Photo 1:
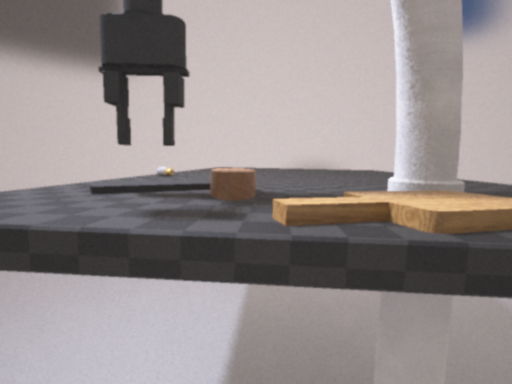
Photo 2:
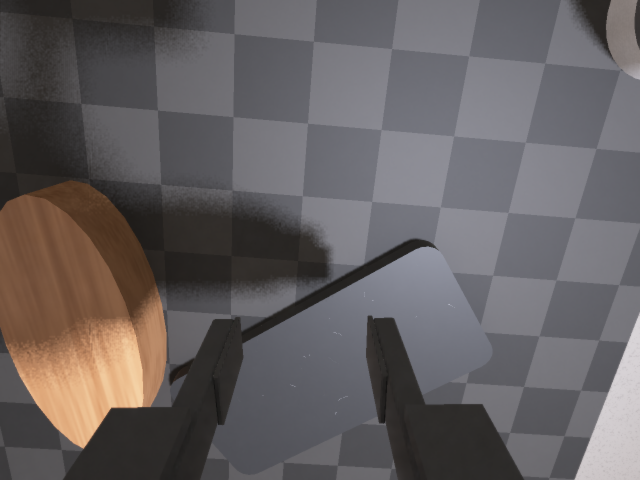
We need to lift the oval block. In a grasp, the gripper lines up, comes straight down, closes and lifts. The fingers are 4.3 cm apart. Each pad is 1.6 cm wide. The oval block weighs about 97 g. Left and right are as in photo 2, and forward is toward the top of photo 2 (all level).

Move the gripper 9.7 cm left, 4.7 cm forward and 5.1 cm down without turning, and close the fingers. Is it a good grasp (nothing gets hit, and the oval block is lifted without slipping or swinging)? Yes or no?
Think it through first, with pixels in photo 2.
Open fingertips: [27, 175] and [128, 174]
Their height above the table: 0.6 cm
Way in: clear.
The fingers overlap it by 2.4 cm from their tips.
They meet a corner or a slope.
That's too steep for friction to hold.
Answer: No

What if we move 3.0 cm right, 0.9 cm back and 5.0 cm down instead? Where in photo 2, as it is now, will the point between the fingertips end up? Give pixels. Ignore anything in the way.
[371, 293]

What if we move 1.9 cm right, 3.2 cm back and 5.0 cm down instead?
[347, 336]

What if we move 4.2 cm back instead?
[305, 433]

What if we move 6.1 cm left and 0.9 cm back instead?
[131, 359]

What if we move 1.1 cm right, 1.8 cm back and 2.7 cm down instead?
[333, 337]

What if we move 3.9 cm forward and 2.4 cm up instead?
[299, 255]

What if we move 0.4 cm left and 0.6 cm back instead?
[294, 351]

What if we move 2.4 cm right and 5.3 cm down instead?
[358, 274]
